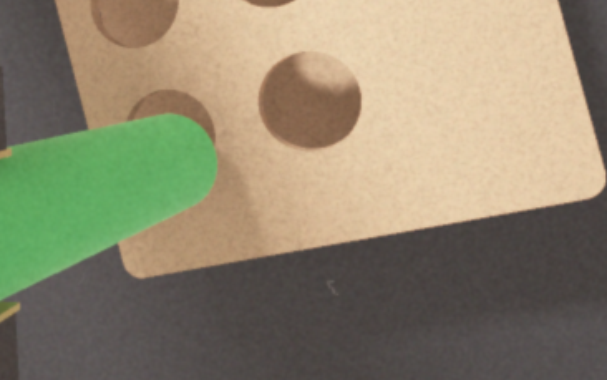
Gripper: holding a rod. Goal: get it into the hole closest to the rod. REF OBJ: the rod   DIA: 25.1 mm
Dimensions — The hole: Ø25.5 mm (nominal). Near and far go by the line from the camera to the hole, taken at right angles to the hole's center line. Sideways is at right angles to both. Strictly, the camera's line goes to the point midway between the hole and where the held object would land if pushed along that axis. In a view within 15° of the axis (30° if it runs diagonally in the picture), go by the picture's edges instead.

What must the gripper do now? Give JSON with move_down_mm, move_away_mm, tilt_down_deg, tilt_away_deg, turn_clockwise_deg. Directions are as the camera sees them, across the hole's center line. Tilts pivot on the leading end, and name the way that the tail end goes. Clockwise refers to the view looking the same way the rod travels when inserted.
{"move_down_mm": -6.6, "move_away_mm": 1.3, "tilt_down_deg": 2, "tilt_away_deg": -6, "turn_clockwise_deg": 0}
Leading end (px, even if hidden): (173, 161)
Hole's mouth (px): (168, 136)
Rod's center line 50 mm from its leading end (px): (82, 192)
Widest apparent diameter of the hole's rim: 94 px
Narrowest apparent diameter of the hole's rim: 90 px
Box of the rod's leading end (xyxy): [136, 120, 212, 201]
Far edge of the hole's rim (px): (127, 152)
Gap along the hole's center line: 8.7 mm
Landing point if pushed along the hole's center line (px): (182, 157)
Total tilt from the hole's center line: 6°
